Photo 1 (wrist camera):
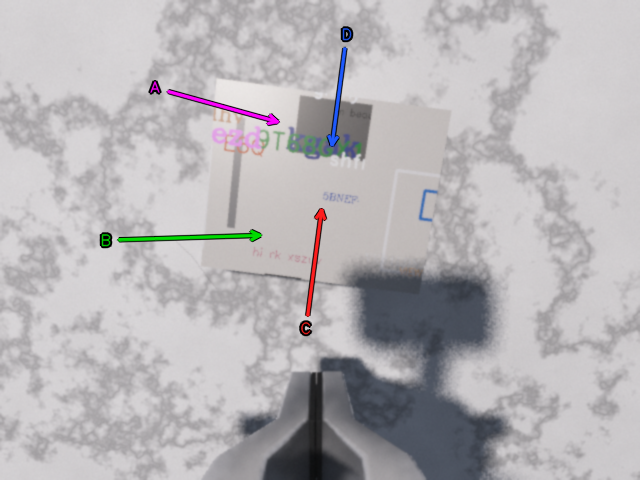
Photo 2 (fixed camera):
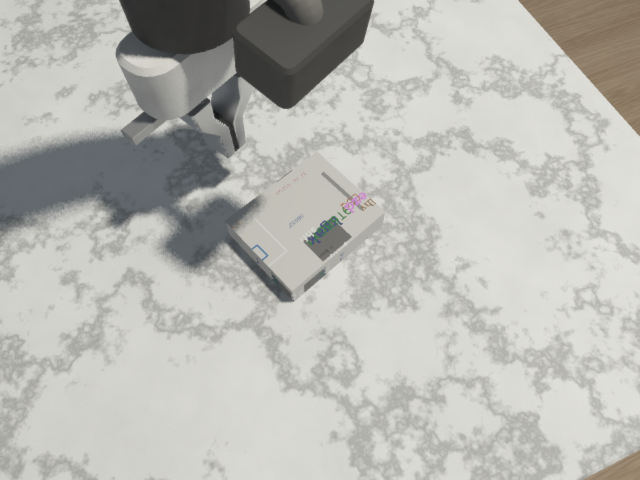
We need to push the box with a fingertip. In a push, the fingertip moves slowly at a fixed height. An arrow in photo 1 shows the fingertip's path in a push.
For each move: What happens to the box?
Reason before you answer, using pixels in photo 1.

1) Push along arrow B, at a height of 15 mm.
Center of mass: (322, 190)
Path: (119, 239) to (259, 235)
Looking along the push, its line passes 16 mm right of the center of mass.
Pushing on the right turns it counterclockwise.
Answer: It slides, and turns counterclockwise by about 15° (seen from above).
